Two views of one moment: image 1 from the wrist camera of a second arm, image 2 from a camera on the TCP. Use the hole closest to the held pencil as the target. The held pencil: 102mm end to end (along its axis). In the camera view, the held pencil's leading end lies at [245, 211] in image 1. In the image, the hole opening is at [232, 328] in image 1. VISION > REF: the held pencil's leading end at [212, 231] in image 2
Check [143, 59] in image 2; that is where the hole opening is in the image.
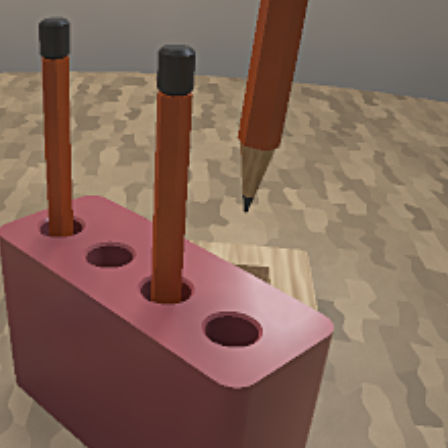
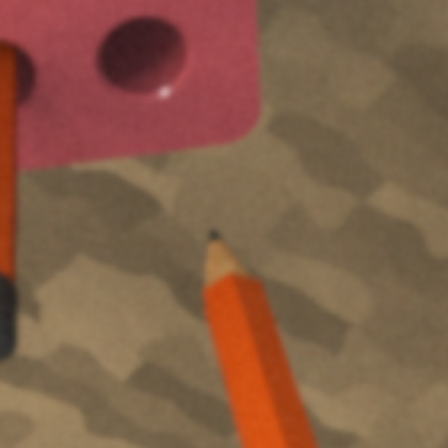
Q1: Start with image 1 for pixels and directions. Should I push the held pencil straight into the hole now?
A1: Not yet. Tilt the held pencil's rear end 4 deg left, pivoting on its leading end. Shift the held pencil 9.2 mm to the far side. Then push it straight in.
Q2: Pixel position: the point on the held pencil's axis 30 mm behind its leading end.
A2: [273, 62]
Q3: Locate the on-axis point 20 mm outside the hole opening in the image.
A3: [240, 253]
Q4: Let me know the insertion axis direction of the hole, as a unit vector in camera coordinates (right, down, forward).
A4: [-0.04, 0.75, 0.66]
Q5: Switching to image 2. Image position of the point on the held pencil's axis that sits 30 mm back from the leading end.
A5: [258, 381]
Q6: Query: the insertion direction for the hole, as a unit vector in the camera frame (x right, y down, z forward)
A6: [0.06, -0.62, 0.79]
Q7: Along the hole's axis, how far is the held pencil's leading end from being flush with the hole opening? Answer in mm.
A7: 34.3 mm
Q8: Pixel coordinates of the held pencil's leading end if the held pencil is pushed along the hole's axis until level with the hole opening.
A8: [187, 95]
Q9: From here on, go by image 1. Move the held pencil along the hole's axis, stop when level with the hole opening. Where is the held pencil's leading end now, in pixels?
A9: [229, 352]
